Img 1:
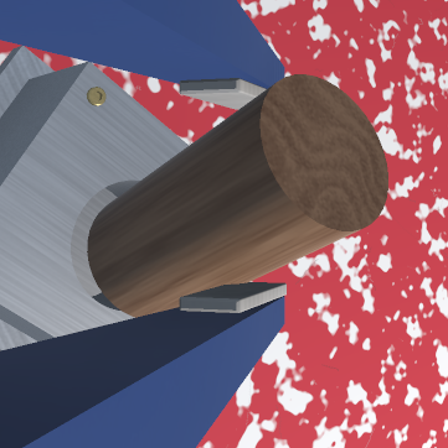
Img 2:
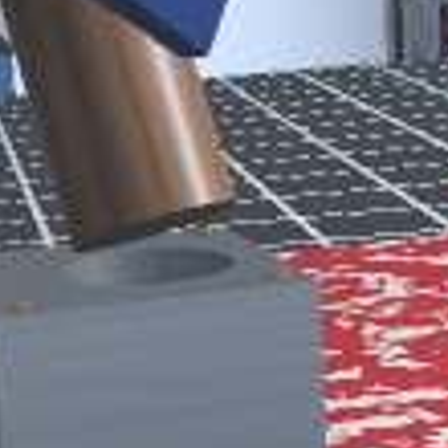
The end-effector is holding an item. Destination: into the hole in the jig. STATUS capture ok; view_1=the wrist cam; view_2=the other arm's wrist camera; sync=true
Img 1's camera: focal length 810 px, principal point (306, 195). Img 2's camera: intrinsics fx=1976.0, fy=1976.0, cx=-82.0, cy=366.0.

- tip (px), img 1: (148, 256)
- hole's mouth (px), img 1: (133, 245)
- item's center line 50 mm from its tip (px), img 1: (291, 172)
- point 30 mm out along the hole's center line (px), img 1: (204, 252)
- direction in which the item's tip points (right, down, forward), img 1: [-0.64, 0.35, 0.68]
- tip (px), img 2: (154, 226)
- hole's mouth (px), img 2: (147, 266)
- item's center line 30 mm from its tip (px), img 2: (104, 58)
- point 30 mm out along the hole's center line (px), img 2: (136, 90)
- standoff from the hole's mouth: 0.0070 m
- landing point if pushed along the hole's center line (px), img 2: (156, 267)
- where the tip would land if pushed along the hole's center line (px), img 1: (133, 255)
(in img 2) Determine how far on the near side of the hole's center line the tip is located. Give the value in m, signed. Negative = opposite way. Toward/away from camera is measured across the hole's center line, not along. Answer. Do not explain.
0.0015
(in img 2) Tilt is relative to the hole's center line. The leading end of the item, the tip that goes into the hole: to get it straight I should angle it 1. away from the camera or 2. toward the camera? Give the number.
1
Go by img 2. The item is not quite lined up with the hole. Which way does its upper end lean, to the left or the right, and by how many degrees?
To the left, 13°
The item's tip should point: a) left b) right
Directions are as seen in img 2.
a
